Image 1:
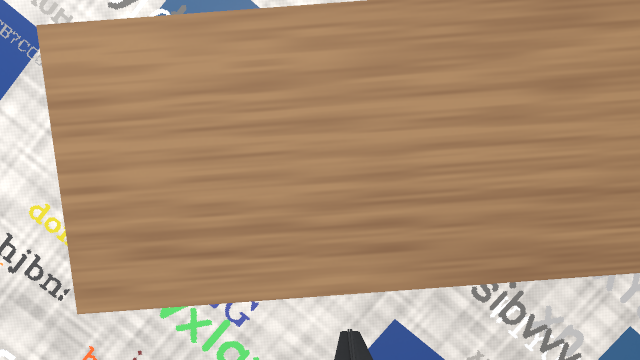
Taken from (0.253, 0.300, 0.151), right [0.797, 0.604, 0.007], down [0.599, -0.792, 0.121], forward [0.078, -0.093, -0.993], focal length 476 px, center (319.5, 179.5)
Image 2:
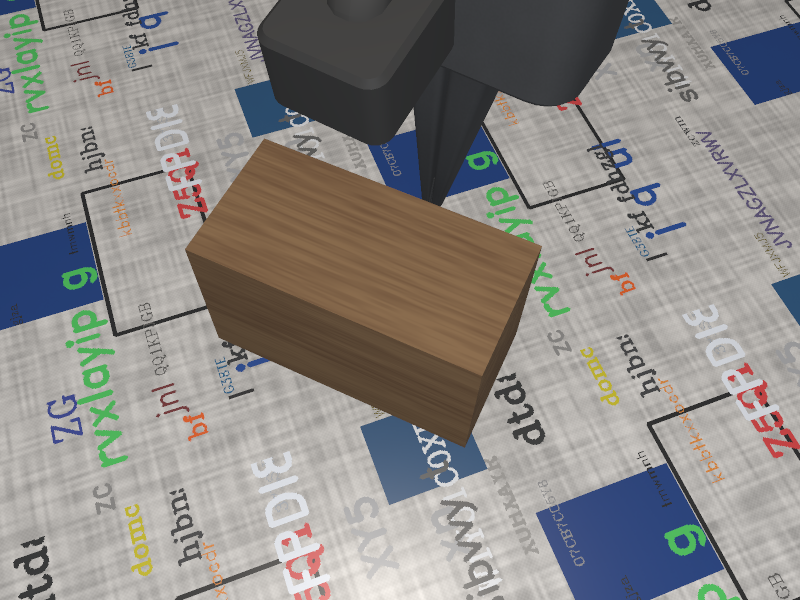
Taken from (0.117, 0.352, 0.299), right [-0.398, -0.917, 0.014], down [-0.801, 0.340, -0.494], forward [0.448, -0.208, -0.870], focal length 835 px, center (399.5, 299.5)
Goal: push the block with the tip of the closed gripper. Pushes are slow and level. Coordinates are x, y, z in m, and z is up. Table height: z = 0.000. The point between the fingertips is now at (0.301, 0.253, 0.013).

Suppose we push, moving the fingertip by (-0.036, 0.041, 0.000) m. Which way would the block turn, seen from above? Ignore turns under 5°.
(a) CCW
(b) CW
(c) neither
c

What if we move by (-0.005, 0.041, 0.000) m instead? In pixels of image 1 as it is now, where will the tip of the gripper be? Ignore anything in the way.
(421, 224)

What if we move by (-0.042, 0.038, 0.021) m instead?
(315, 162)

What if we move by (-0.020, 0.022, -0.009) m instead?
(340, 238)
